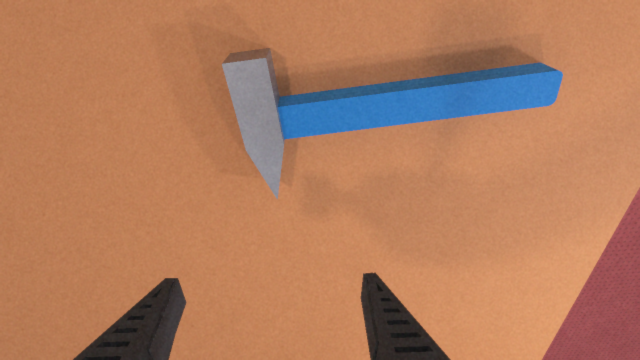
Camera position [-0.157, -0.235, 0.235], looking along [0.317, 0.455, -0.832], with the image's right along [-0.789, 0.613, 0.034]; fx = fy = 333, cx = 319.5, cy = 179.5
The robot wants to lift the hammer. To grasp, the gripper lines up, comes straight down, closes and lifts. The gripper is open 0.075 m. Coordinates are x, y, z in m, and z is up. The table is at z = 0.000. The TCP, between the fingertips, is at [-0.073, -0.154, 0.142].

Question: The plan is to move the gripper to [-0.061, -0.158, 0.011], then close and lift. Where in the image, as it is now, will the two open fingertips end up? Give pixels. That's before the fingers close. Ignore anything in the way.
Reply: [221, 149] and [321, 147]

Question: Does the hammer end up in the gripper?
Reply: Yes.

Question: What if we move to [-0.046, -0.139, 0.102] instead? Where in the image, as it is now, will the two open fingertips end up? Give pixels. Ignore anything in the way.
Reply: [193, 263] and [326, 260]
